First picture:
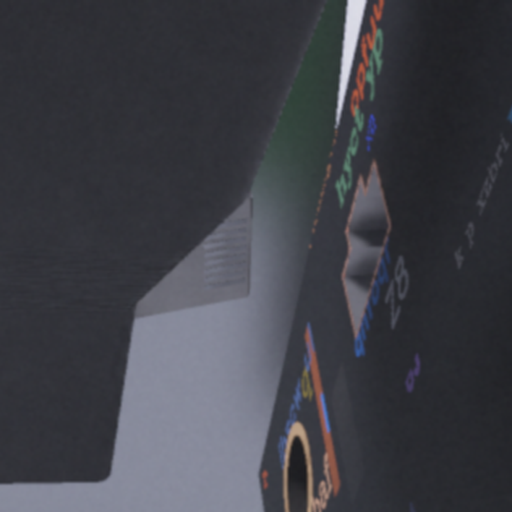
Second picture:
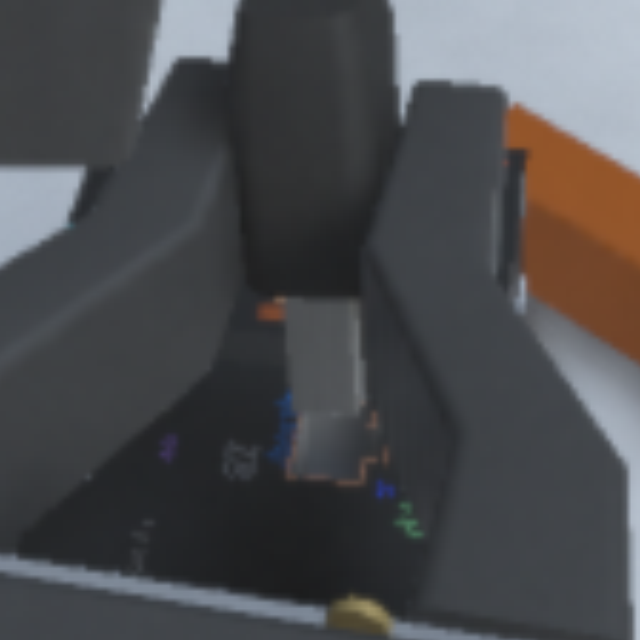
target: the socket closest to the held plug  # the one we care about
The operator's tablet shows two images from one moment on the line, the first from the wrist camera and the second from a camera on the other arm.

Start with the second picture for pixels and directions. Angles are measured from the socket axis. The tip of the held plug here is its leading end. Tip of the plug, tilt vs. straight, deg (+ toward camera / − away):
7°

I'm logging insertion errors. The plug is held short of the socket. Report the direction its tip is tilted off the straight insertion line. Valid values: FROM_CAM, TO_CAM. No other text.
TO_CAM

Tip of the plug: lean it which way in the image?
Left

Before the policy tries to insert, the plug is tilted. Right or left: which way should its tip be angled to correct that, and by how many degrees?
Left, 3 degrees

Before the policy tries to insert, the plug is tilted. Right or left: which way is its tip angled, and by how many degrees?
Right, 3 degrees

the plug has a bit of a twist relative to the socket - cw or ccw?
cw

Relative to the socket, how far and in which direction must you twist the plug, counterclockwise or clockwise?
Twist it 4° counterclockwise.

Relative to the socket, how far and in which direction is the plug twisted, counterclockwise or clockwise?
It's twisted 4° clockwise.

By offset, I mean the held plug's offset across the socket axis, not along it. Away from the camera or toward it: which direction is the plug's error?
Toward the camera.
